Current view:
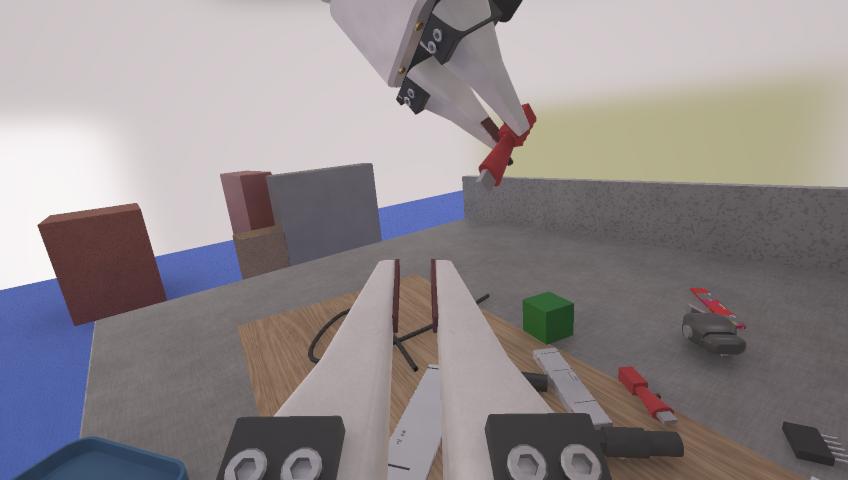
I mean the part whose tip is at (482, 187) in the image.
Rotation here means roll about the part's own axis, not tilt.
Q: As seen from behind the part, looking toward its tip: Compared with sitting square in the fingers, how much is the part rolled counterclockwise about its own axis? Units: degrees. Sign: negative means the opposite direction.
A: 28
